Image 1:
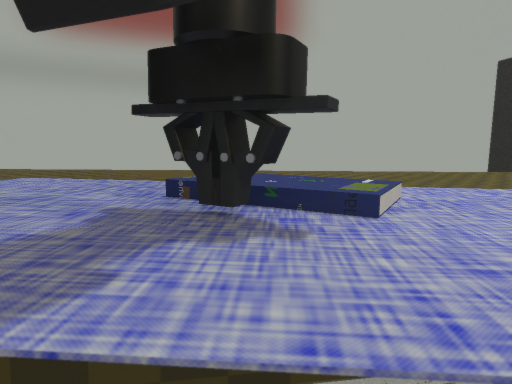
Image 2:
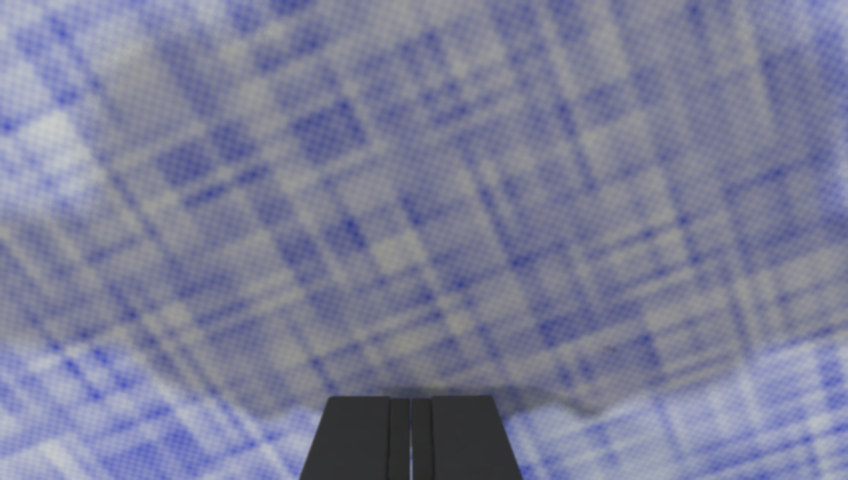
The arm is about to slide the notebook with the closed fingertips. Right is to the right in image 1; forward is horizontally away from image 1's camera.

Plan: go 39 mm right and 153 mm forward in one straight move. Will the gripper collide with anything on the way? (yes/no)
yes
